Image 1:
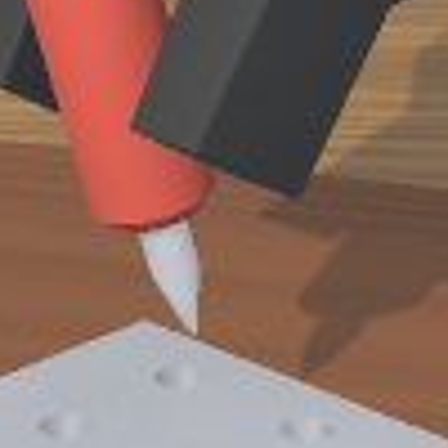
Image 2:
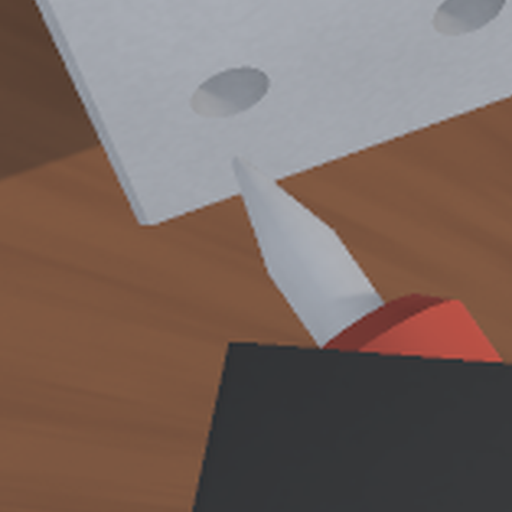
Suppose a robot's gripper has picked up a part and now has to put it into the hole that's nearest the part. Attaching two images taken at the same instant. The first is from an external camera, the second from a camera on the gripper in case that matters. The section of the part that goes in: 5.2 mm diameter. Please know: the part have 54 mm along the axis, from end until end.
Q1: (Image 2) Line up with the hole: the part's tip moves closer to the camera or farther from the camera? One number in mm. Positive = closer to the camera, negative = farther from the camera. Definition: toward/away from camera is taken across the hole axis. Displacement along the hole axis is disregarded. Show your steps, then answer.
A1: Image 2: tip at (235, 158), hole at (230, 93)
Image 1: tip at (193, 332), hole at (181, 378)
Let g be the gap along the axis, d the offset away from image 2's camera, and s the offset to the right in image 2
s ≈ -1.4 mm
In image 2 it looks 4.0 mm out along the axis: 0.85 g + 0.52 d = 4.0
In image 1 it looks 1.4 mm across the axis (right is positive): -0.77 d - 0.64 s = 1.4
Solving: g = 5.1 mm, d = -0.7 mm
Answer: -0.7

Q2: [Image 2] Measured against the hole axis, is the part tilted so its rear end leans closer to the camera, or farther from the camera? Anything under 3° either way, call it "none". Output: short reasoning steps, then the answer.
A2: If it were straight, the part would be seen about 61° from end-on
It's seen about 71° from end-on
Its rear end leans 71 - 61 = 10° farther from the camera, so its tip points closer to the camera
Answer: Farther

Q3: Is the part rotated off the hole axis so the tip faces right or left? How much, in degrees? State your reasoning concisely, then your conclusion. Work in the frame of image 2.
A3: Tip at (235, 158)
10 mm back along its center line: (320, 279)
If it were straight, that would be at (289, 284)
The difference has a component of 30.1 px right
At about 15.2 px/mm, that's 30.1 / 15.2 = 2.0 mm
Its rear end leans asin(2.0 / 10) = 12° that way, so its tip points left
Answer: Left, 12°

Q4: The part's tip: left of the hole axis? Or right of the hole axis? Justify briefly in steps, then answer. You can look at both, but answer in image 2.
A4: Tip at (235, 158), hole at (230, 93)
Gap along the axis ≈ 5.1 mm
Pushed straight in, it lands at (209, 96)
Its miss has a component of 20.8 px left
Scale that way ≈ 14.79 px/mm
Offset = 20.8 / 14.79 = 1.4 mm
Answer: Left
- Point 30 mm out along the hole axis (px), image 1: (181, 118)
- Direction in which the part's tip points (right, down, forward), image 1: [0.31, 0.91, 0.27]
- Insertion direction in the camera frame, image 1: [0.04, 0.96, 0.29]
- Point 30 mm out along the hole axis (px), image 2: (396, 478)
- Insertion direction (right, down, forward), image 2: [-0.41, -0.88, 0.24]
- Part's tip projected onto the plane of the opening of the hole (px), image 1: (193, 375)
